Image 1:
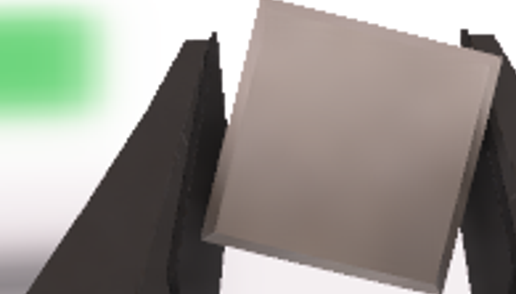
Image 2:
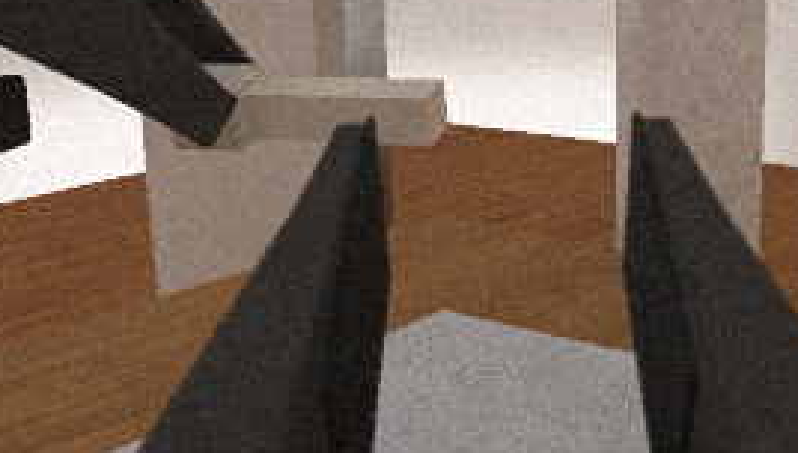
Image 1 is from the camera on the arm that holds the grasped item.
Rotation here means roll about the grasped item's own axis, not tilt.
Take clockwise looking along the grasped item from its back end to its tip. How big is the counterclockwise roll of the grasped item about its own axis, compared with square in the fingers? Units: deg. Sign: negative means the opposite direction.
-15
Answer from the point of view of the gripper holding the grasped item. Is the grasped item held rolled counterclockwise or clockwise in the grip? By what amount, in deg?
Clockwise, 15 degrees
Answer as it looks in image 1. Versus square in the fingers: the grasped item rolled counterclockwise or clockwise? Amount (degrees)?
Clockwise, 15 degrees
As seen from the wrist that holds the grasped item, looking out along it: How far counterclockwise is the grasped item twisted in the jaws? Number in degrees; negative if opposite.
-15
